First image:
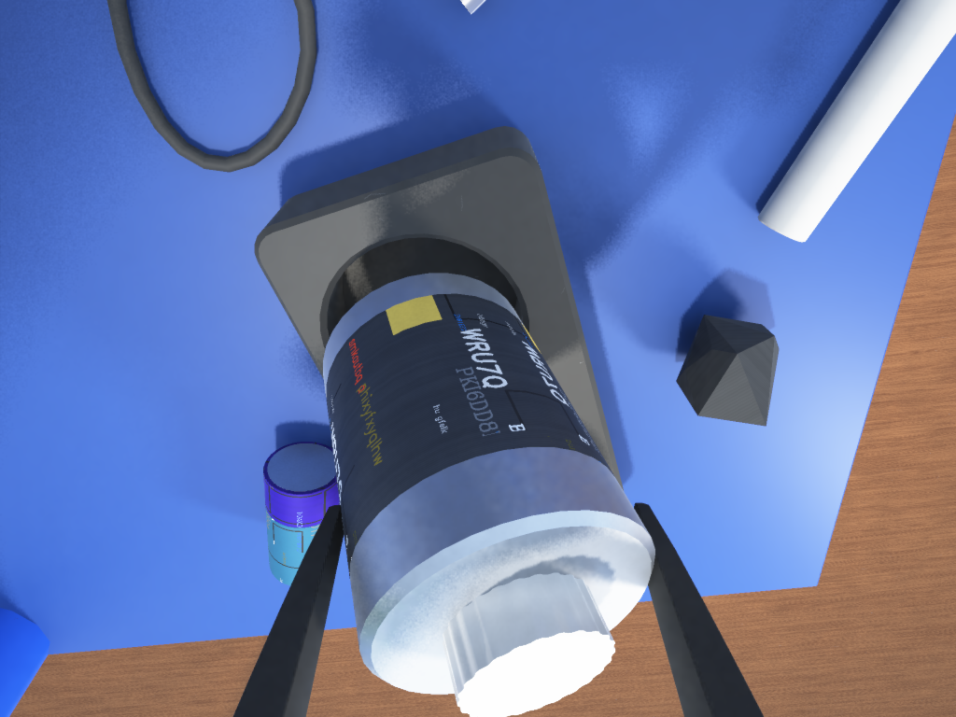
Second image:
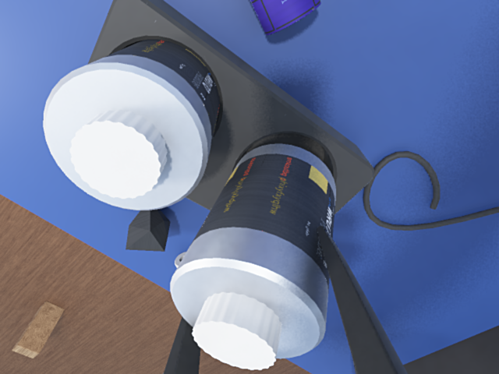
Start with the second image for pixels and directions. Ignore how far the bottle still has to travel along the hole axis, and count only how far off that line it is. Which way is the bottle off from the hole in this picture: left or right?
left
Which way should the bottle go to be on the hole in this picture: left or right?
right
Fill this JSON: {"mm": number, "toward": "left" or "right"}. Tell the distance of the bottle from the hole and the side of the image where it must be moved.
{"mm": 1.7, "toward": "right"}
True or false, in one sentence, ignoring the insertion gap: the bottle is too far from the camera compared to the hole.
False, it is not too far from the camera.
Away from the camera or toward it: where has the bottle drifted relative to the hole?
Toward it
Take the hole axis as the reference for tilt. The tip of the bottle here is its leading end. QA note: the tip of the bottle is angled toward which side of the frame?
Right
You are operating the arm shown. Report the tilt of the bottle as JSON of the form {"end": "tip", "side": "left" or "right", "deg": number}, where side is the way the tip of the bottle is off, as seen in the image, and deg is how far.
{"end": "tip", "side": "right", "deg": 17}
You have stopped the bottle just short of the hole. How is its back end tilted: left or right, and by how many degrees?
Left, 17°
